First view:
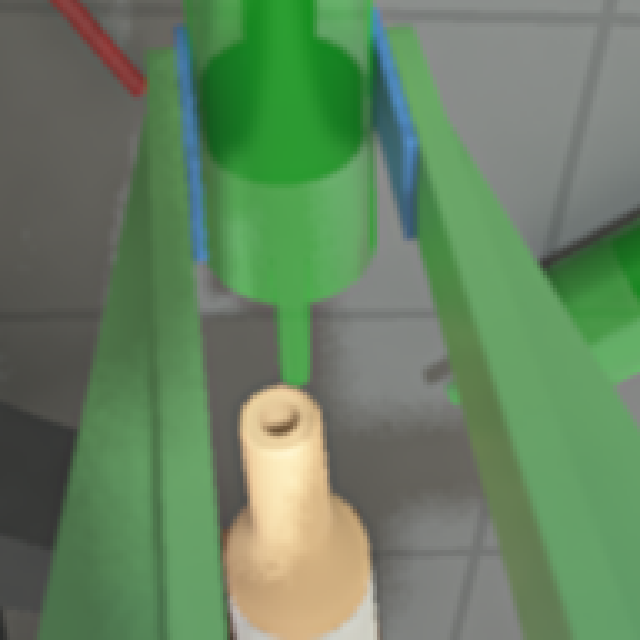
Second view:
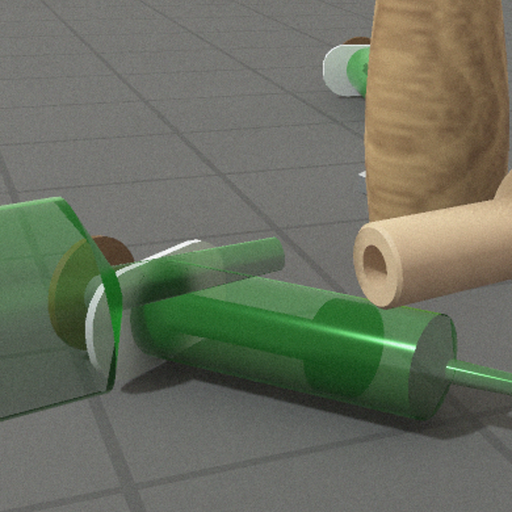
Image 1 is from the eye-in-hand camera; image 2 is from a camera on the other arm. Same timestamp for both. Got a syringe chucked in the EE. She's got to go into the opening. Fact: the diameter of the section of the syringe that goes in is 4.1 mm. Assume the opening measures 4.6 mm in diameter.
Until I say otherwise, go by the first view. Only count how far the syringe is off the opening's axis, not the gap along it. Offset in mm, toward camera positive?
3 mm

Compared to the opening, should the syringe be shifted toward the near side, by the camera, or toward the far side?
Toward the far side, 3 mm.

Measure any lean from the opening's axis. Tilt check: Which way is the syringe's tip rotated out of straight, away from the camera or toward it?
The tip is rotated 2.5° toward the camera.

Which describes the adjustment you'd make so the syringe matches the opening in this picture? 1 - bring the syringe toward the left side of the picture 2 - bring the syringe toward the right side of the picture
1

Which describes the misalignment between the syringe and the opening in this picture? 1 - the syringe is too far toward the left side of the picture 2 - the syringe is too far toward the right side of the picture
2

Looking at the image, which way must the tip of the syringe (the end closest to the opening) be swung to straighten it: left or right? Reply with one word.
right
